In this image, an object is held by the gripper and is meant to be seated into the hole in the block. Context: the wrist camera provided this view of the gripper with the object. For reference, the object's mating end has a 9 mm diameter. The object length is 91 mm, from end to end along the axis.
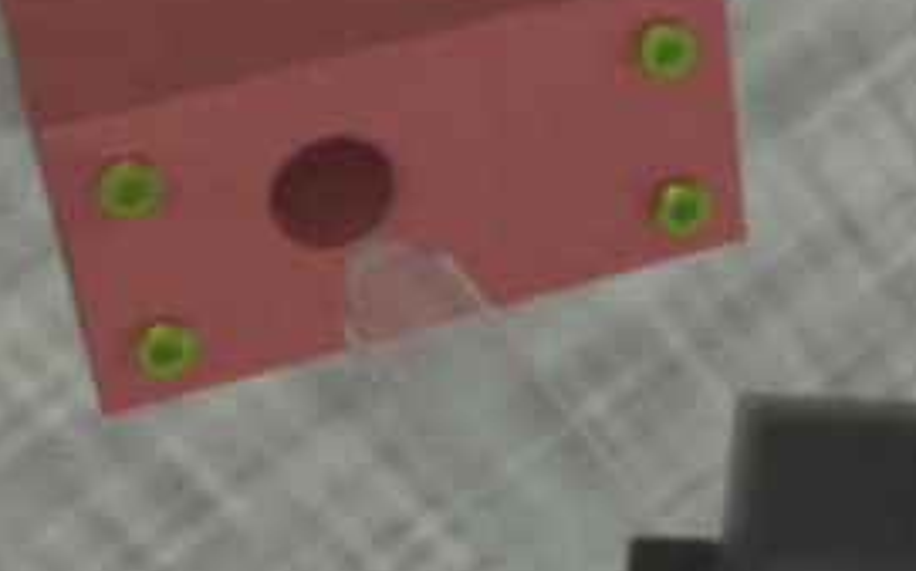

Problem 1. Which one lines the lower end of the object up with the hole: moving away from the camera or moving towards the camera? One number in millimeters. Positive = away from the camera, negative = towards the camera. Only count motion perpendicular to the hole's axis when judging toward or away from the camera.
1.2
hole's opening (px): [334, 199]
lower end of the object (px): [365, 252]
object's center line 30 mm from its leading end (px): [530, 478]
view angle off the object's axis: 34°
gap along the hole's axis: 9.6 mm
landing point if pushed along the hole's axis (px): [334, 184]
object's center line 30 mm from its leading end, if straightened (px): [484, 511]
